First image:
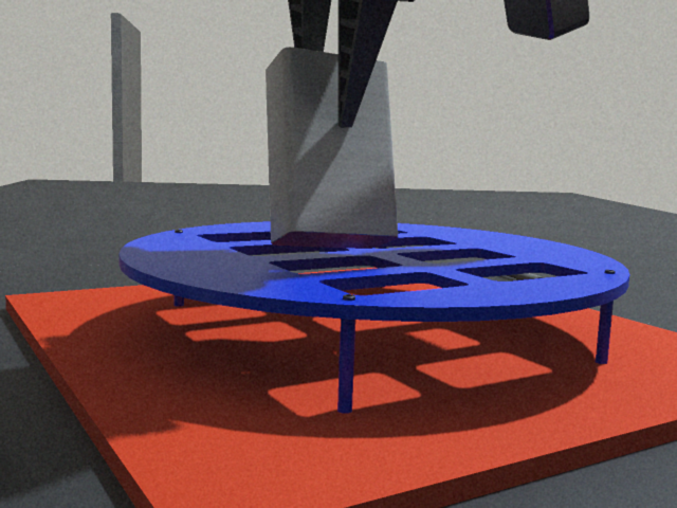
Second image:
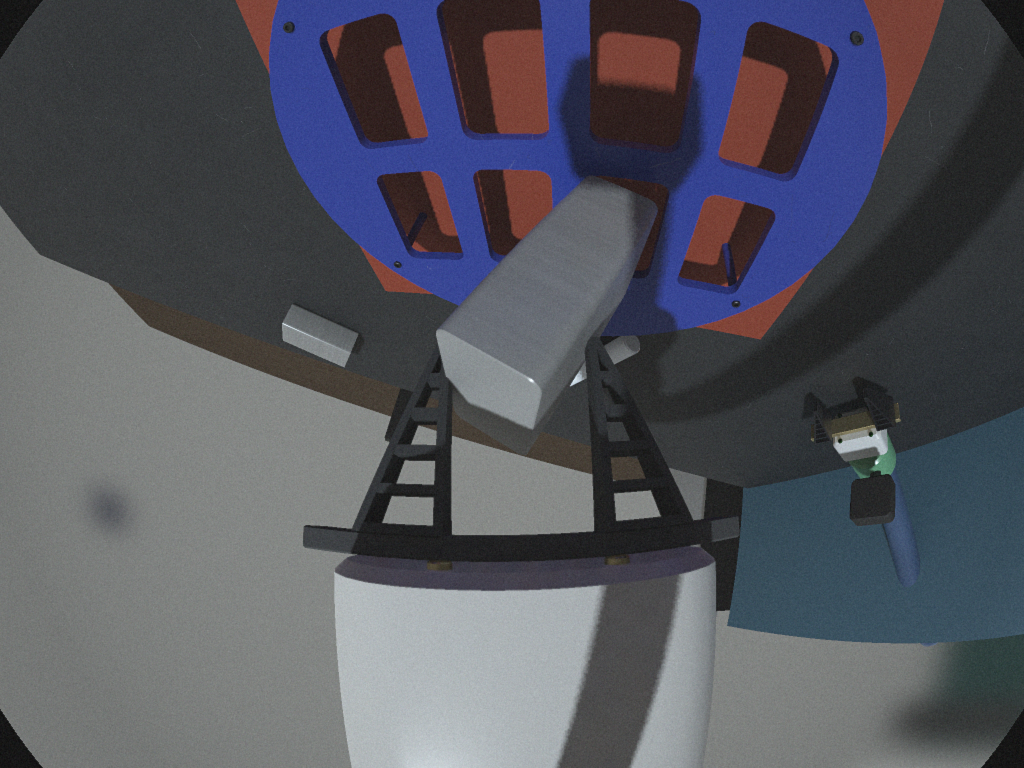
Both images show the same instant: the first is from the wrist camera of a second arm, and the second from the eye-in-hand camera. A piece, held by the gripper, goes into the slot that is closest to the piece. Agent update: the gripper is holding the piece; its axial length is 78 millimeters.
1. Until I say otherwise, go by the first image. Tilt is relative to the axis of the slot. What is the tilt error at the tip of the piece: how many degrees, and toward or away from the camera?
20° toward the camera

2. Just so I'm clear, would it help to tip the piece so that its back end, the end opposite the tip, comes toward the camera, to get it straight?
Yes

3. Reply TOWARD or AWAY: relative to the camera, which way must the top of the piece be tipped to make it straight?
TOWARD

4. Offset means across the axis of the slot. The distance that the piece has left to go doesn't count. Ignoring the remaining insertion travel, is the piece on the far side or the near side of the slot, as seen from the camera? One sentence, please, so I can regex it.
It is on the far side.

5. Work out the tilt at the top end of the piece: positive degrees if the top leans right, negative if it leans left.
-5°

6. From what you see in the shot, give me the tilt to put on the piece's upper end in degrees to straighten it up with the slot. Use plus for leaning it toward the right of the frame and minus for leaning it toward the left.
5°

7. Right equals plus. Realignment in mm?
1 mm

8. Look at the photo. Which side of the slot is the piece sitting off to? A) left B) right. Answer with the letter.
A

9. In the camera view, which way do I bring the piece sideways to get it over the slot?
To the right
